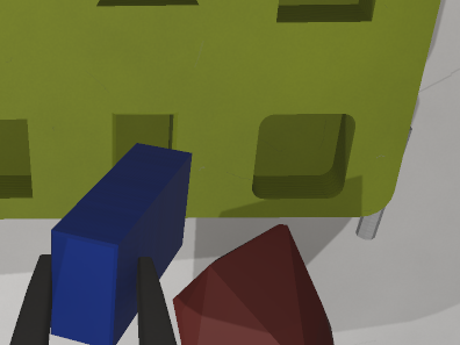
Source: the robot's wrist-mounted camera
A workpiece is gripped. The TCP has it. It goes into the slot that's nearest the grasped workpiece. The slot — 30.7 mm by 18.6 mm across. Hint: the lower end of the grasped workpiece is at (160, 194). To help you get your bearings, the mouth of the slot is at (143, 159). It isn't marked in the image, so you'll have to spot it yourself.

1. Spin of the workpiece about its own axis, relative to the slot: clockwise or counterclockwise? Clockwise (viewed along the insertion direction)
clockwise
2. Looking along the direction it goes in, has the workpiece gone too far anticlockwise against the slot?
No
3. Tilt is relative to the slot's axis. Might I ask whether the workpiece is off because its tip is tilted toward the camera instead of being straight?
No
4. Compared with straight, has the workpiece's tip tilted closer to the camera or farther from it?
Farther from the camera.
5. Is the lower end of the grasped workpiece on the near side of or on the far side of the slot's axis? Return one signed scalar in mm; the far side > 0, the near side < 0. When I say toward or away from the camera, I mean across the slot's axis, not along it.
-13.7
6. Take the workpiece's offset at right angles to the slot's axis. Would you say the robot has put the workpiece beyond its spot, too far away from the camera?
No
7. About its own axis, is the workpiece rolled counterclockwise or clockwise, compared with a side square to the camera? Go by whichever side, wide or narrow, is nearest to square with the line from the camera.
counterclockwise
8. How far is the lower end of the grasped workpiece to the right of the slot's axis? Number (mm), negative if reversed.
4.2
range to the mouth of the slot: 27.3 cm
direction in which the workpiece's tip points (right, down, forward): [0.38, -0.50, 0.78]
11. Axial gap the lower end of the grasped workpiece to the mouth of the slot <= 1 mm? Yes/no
no
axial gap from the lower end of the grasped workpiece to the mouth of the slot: 47.9 mm
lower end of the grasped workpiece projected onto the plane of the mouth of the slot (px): (153, 119)
